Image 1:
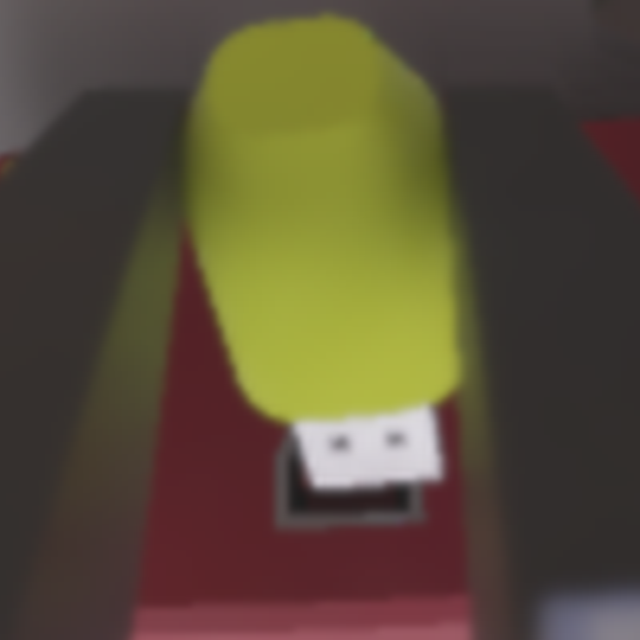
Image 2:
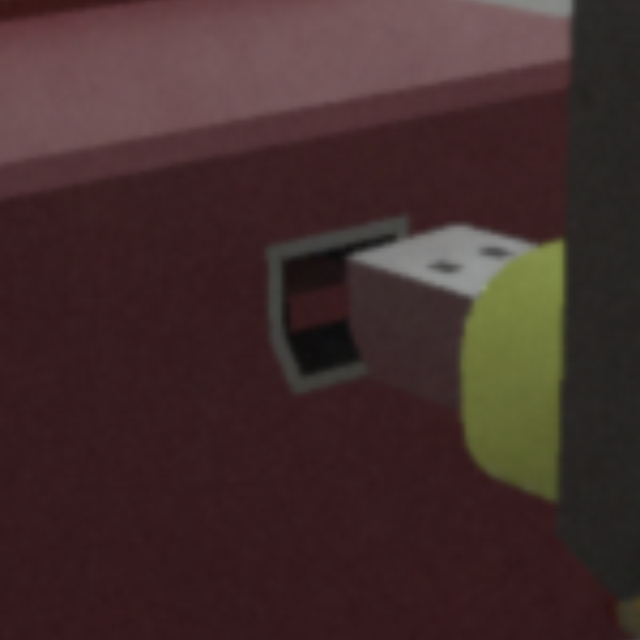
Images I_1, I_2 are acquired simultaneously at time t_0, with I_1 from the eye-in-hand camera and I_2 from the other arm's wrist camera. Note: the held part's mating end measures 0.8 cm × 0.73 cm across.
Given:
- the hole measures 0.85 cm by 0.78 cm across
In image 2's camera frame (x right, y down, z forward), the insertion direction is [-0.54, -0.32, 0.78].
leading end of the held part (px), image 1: (375, 435)
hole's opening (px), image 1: (348, 466)
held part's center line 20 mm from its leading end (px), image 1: (335, 260)
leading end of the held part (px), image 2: (403, 302)
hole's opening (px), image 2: (340, 307)
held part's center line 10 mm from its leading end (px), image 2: (527, 343)
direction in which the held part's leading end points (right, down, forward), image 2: [-0.58, -0.29, 0.76]
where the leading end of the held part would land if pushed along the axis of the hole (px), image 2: (306, 263)
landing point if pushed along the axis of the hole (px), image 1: (383, 504)
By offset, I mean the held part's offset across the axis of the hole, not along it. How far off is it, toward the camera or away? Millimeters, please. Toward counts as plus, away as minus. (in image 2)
+3.7 mm
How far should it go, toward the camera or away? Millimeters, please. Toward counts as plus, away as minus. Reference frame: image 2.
-3.7 mm
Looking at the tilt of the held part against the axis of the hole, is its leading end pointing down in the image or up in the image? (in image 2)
down
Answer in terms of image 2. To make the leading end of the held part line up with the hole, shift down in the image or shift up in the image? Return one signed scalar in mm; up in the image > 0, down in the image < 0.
-1.7
